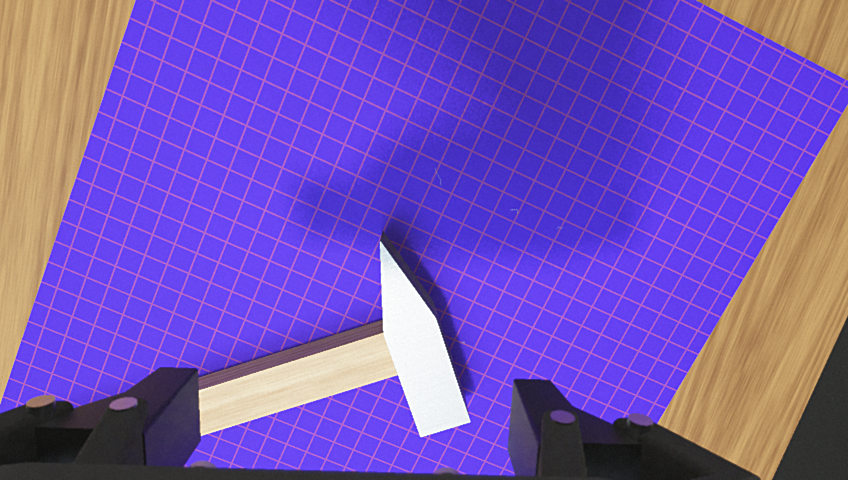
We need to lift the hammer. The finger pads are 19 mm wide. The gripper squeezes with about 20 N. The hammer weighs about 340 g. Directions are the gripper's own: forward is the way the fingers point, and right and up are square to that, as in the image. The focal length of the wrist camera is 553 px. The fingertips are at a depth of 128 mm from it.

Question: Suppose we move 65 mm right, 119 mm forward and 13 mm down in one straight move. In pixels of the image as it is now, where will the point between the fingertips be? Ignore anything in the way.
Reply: [525, 305]

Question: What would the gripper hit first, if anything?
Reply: The hammer
